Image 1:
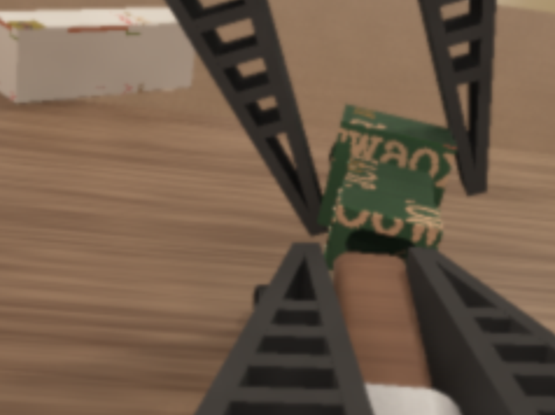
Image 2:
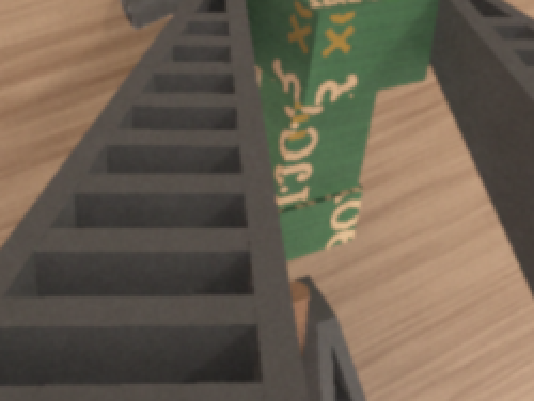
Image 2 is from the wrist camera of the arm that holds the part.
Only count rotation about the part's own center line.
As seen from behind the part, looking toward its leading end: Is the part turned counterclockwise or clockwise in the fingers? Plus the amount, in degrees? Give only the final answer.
28° counterclockwise
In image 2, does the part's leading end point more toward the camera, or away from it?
away
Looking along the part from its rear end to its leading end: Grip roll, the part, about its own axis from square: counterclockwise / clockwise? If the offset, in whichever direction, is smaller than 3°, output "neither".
counterclockwise
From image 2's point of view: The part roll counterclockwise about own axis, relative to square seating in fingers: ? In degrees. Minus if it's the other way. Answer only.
28
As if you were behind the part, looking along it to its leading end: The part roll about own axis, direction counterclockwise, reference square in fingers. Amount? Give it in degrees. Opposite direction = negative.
28
